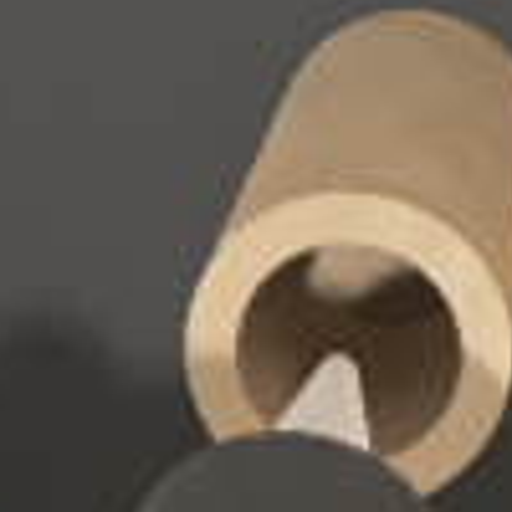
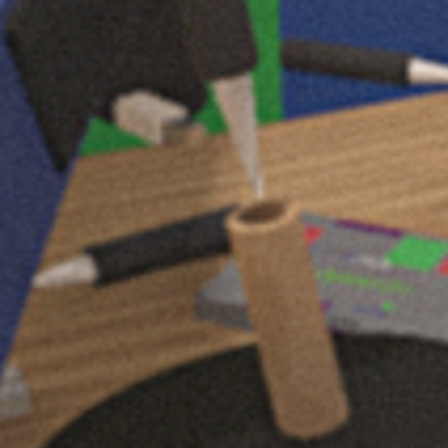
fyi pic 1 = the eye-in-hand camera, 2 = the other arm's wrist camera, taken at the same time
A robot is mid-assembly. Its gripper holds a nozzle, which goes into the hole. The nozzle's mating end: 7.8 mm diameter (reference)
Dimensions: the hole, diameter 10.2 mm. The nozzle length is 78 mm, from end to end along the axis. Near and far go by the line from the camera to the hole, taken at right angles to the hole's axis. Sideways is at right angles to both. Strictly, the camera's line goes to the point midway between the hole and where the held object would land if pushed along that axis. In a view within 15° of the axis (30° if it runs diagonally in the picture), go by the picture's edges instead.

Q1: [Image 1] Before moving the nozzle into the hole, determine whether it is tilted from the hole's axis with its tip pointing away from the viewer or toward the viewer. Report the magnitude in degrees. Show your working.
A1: Tip at (338, 372)
10 mm back along its center line: (321, 447)
If it were straight, that would be at (320, 434)
The difference has a component of 12.9 px away from the viewer
At about 23.1 px/mm, that's 12.9 / 23.1 = 0.6 mm
Its tail end leans asin(0.6 / 10) = 3° that way, so its tip points toward the viewer
=> toward, 3°
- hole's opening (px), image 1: (349, 353)
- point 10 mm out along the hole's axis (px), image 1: (332, 412)
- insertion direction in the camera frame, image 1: [0.00, -0.33, 0.94]
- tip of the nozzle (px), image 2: (259, 194)
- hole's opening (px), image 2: (262, 214)
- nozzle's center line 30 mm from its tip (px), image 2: (224, 48)
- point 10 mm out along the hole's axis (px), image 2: (252, 167)
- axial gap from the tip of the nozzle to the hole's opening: 4.2 mm
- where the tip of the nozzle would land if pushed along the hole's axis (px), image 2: (263, 214)
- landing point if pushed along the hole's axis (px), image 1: (345, 348)

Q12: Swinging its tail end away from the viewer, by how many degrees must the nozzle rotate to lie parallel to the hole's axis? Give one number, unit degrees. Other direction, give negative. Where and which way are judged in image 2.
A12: -3

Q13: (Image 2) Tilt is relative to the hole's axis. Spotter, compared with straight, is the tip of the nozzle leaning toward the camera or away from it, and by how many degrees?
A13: Toward the camera, 3°
